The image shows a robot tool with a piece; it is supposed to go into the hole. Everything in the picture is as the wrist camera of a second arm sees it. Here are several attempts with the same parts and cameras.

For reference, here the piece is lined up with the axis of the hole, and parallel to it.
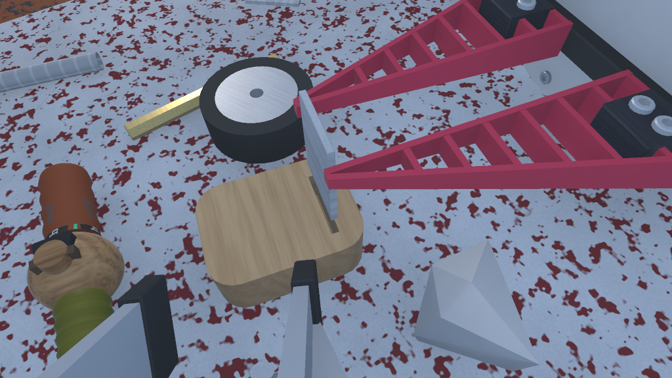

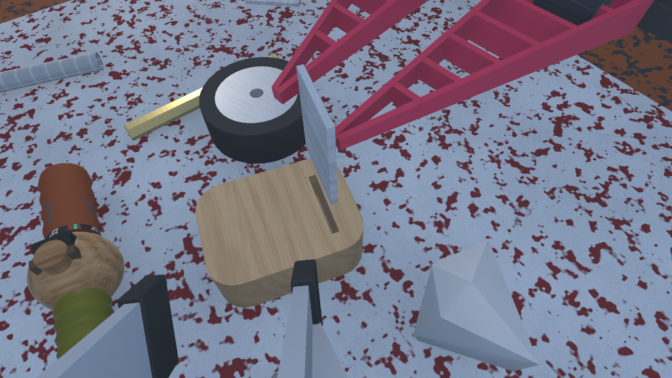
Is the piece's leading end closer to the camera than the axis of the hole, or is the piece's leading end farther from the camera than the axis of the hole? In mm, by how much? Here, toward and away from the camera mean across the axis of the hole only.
farther, 0.2 mm
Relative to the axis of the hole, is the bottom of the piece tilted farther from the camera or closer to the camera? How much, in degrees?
0 degrees

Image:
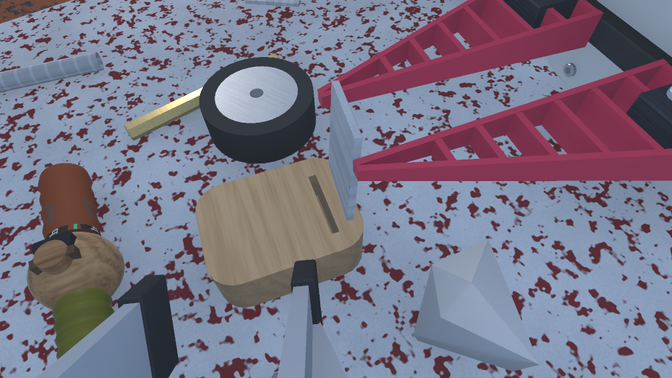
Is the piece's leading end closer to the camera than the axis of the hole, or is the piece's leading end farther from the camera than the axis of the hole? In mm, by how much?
closer, 3.5 mm
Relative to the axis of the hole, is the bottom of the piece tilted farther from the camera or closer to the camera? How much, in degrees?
closer, 7 degrees

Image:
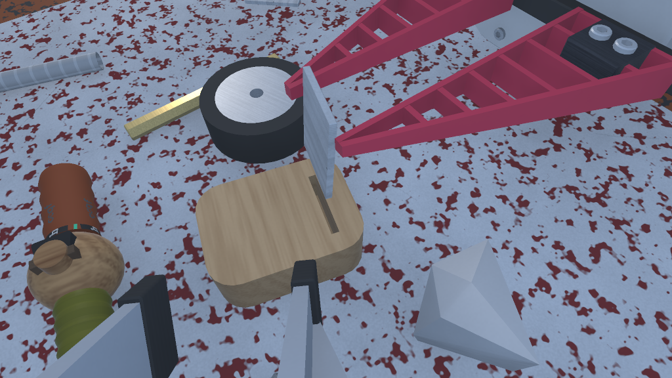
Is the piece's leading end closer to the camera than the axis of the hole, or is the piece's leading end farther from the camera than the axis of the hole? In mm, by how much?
farther, 6.2 mm
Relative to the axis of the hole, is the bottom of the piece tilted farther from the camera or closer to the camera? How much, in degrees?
closer, 1 degree

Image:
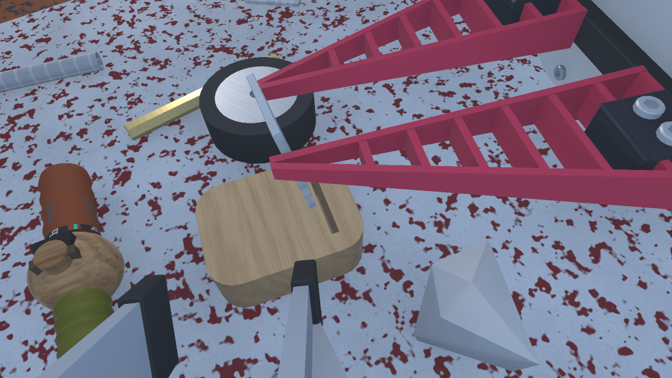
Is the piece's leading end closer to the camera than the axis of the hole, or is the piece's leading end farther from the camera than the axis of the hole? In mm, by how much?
closer, 1.7 mm

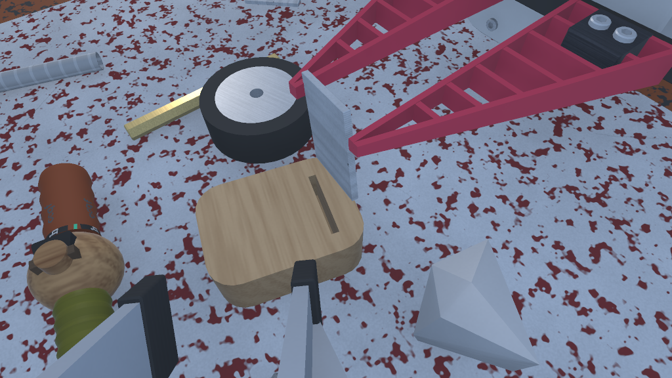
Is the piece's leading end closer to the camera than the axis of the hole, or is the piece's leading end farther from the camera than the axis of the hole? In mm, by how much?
farther, 1.6 mm
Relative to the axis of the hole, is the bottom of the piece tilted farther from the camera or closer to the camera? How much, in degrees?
closer, 9 degrees

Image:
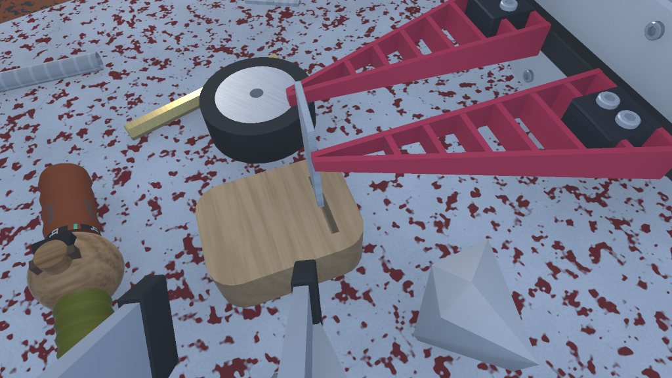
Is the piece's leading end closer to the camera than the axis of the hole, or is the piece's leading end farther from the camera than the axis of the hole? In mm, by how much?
farther, 7.1 mm
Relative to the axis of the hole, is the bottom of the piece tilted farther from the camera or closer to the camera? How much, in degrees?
closer, 6 degrees

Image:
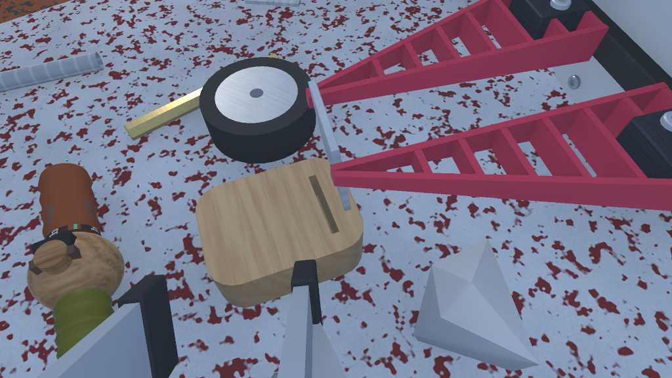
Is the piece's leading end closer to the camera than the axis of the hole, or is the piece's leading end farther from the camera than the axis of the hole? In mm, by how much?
farther, 1.1 mm
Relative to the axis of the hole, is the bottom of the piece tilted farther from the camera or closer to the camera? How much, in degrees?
farther, 5 degrees
